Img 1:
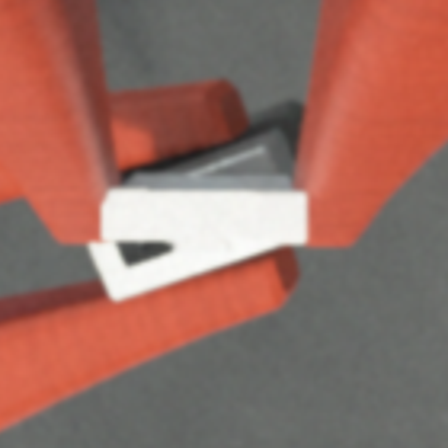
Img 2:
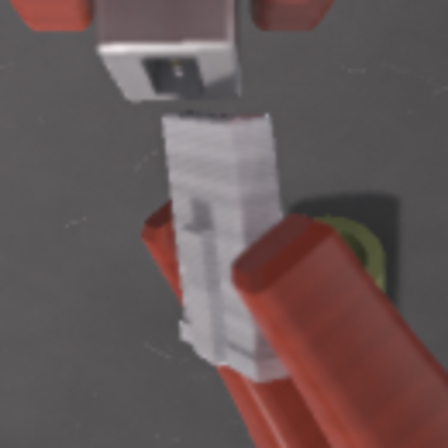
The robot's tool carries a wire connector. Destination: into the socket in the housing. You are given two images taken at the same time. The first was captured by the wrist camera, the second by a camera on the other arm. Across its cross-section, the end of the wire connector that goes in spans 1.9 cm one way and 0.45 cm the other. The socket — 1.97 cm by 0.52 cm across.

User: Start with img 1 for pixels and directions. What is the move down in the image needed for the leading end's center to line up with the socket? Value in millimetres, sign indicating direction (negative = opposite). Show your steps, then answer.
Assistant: Leading end at (211, 193), socket at (186, 227)
Gap along the axis ≈ 2.8 mm
Pushed straight in, it lands at (216, 187)
Its miss has a component of 41.0 px up in the image
Scale that way ≈ 7.78 px/mm
Offset = 41.0 / 7.78 = 5.3 mm
So: 5.3
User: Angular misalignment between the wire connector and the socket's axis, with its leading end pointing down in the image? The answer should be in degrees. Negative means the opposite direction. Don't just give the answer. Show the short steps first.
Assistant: Leading end at (211, 193)
20 mm back along its center line: (204, 212)
If it were straight, that would be at (169, 243)
The difference has a component of 31.5 px up in the image
At about 9.19 px/mm, that's 31.5 / 9.19 = 3.4 mm
Its back end leans asin(3.4 / 20) = 10° that way, so its leading end points down in the image
So: 10
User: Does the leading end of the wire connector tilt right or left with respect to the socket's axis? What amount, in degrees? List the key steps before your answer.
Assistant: Leading end at (211, 193)
20 mm back along its center line: (204, 212)
If it were straight, that would be at (169, 243)
The difference has a component of 33.8 px right
At about 9.35 px/mm, that's 33.8 / 9.35 = 3.6 mm
Its back end leans asin(3.6 / 20) = 10° that way, so its leading end points left
So: 10° left
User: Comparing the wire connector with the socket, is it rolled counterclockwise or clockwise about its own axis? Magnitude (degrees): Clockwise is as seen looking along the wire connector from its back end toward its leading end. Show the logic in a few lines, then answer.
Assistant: Across its leading end, its midline runs from (133, 192) to (290, 195)
Matched to the socket, that would run from (138, 222) to (285, 165)
So it's rolled about 22° clockwise
So: 22° clockwise
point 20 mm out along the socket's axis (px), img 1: (142, 280)
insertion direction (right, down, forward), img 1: [0.21, -0.23, 0.95]
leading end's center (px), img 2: (212, 115)
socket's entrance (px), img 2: (175, 77)
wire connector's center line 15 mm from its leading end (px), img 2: (230, 266)
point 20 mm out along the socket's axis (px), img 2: (177, 292)
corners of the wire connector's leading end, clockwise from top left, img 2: (160, 114), (200, 109), (272, 115), (227, 121)
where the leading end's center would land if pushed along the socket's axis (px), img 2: (212, 86)
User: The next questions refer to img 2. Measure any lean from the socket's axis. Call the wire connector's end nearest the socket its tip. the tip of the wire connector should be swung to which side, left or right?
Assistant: right
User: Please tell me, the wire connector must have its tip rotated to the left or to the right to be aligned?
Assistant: To the right.
